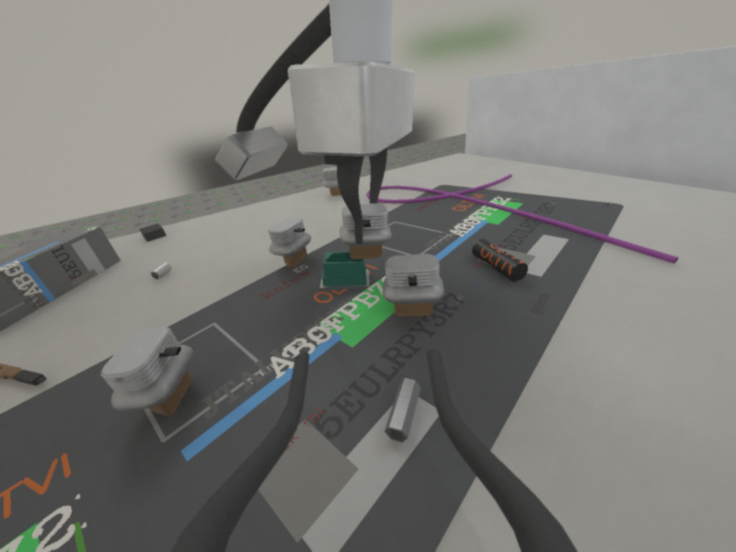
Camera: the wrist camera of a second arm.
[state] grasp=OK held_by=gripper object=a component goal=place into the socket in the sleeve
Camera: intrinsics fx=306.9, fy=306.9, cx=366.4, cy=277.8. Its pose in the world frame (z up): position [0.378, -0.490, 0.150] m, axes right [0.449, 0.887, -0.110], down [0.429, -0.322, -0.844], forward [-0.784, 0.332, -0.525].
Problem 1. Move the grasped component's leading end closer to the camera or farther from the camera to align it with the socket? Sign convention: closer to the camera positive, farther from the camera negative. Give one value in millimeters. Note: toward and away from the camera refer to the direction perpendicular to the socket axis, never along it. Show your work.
Tip at (365, 254), socket at (344, 256)
Gap along the axis ≈ 0.5 mm
Pushed straight in, it lands at (365, 255)
Its miss has a component of 0.9 px farther from the camera
Scale that way ≈ 0.48 px/mm
Offset = 0.9 / 0.48 = 1.9 mm
=> 1.9

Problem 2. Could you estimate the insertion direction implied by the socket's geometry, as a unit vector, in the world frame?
[-0.04, -0.08, -1.00]

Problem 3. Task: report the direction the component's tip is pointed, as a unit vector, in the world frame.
[-0.09, -0.07, -0.99]

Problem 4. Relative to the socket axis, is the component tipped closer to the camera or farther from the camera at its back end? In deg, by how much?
3 deg closer

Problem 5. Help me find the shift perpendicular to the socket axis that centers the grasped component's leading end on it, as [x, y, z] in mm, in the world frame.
[-6.6, -19.6, 1.9]

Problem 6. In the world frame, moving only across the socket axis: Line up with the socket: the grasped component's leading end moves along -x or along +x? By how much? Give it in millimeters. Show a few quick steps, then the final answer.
Move right ≈ -20.7 mm, along [0.40, 0.91, -0.09]
Move farther from the camera ≈ -1.8 mm, along [-0.92, 0.40, 0.00]
x: -20.7 × 0.4 + -1.8 × -0.92 = -6.6 mm
=> 6.6 mm -x

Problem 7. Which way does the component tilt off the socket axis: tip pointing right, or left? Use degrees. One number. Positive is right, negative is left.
0
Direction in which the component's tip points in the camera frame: [0.01, 0.82, 0.57]
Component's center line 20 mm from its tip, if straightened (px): (364, 235)
